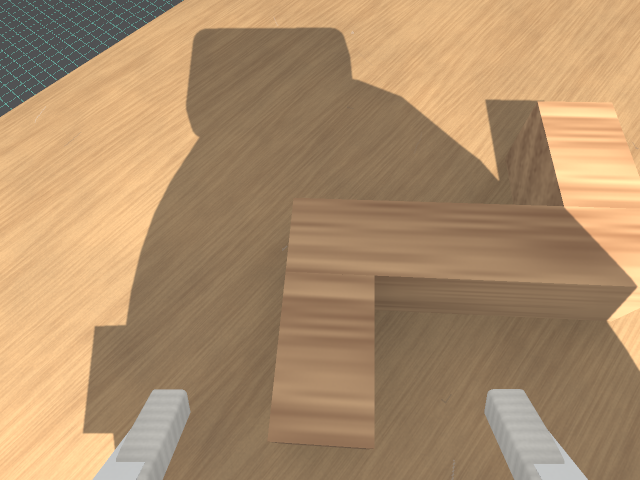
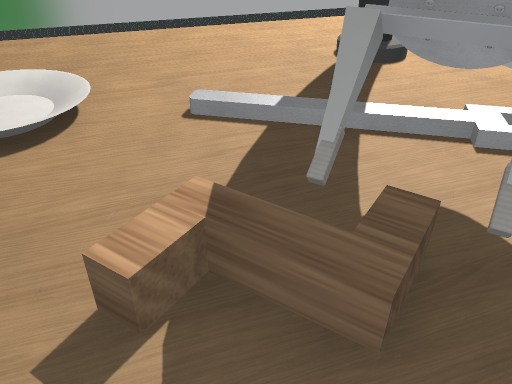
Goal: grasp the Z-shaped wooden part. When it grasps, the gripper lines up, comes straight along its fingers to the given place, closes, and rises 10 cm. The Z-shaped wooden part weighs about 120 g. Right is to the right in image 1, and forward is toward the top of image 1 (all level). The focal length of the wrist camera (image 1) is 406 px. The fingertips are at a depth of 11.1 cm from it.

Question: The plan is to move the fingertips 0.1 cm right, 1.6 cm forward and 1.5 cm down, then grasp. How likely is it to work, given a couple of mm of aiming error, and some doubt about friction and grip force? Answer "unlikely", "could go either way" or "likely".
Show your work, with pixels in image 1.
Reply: Open fingertips: (215, 352) and (464, 351)
Their height above the table: 1.6 cm
Way in: clear.
The fingers overlap it by 3.1 cm from their tips.
Width at the pads: 2.7 cm
Once gripped, the pads press on it head-on.
Weight: about 120 g
Center of mass: (458, 261)
The pads can hold that.
Answer: likely

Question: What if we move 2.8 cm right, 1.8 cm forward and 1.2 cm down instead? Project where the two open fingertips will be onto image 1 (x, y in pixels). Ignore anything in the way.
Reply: (294, 344) and (550, 343)

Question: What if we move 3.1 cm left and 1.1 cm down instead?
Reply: (98, 405) and (366, 405)
